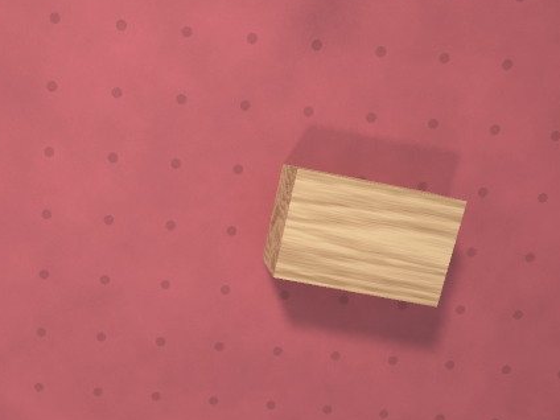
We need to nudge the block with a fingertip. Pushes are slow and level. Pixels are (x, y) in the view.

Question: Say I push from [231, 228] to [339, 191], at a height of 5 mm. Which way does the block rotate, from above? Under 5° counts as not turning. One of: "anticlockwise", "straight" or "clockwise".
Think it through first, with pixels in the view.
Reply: In the view, it goes mostly right.
The center of mass is at [356, 232]. Projected to the push's height, it's at [348, 227].
The push's line passes above the center of mass.
Pushing right, above the center of mass, turns it clockwise.
Answer: clockwise
